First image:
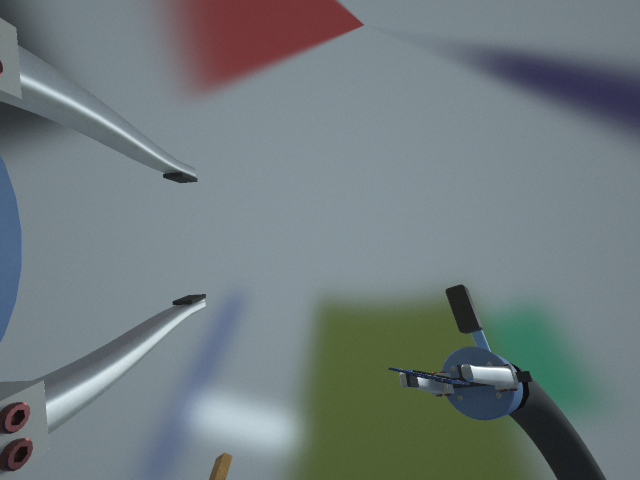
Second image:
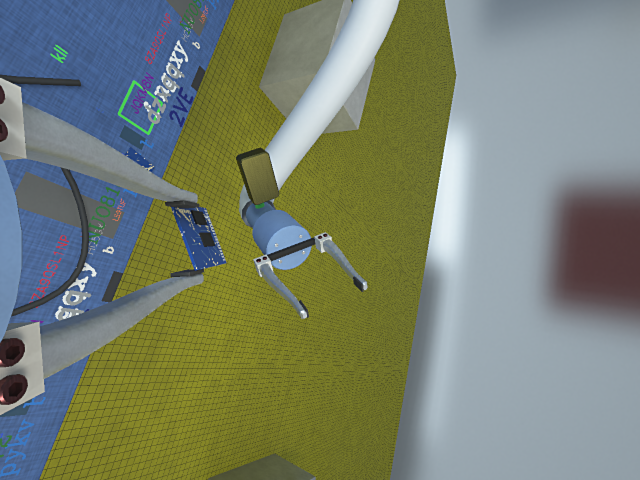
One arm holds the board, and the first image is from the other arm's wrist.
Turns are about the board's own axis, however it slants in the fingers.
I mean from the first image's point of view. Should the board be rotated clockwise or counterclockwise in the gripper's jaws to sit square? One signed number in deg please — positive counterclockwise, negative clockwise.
16.9
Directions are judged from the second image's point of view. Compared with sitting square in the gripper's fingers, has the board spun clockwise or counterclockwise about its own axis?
Counterclockwise
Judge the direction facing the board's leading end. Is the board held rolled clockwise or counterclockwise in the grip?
Clockwise
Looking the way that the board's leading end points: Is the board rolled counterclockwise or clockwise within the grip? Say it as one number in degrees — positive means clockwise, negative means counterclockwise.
-16.9
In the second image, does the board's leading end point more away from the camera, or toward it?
Away
